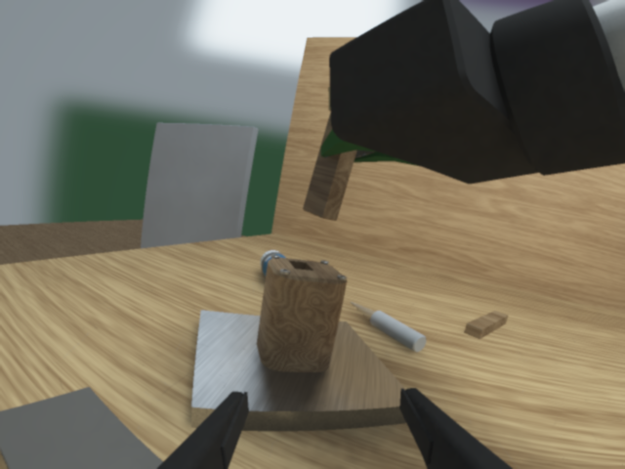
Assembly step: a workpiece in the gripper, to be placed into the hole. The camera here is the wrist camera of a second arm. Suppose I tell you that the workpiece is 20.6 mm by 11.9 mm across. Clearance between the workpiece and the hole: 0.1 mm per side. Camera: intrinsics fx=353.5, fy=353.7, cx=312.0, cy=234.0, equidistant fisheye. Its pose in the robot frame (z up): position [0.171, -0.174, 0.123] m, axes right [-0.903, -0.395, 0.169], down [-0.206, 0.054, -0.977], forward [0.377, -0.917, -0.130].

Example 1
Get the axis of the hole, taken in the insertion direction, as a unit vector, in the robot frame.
[0.00, 0.00, -1.00]
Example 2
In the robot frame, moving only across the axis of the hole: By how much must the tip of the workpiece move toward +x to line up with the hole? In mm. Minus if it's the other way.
5
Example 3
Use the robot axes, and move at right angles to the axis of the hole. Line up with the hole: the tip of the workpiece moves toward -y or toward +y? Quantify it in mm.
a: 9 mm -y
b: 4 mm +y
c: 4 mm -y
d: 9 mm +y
b
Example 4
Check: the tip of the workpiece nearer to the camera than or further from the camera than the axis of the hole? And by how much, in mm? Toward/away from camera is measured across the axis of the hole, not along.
Unclear from this view: probably between 1 mm nearer and 12 mm further. A closer look or another angle would help.
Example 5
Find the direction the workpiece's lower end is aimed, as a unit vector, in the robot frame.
[0.11, 0.02, -0.99]
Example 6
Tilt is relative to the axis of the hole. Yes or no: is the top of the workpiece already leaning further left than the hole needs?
no
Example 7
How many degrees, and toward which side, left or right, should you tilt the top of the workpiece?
6 degrees, left
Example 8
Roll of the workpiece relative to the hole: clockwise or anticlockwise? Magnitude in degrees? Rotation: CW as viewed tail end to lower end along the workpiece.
anticlockwise, 23 deg
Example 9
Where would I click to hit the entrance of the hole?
x=300, y=265
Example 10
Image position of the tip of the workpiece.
x=319, y=215
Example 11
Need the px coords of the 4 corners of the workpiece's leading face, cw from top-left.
x=303, y=210, x=316, y=213, x=334, y=220, x=322, y=218
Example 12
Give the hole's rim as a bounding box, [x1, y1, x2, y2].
[288, 260, 314, 270]
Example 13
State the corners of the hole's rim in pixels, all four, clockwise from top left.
x=288, y=260, x=306, y=262, x=314, y=270, x=294, y=268
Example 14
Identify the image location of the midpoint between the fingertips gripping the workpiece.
x=333, y=155
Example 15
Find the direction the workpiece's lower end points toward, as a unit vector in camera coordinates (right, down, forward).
[-0.27, 0.95, 0.16]
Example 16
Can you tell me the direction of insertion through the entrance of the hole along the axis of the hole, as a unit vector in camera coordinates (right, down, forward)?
[-0.17, 0.98, 0.13]
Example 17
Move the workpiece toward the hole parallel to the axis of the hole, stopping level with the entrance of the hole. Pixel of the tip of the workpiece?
x=310, y=266
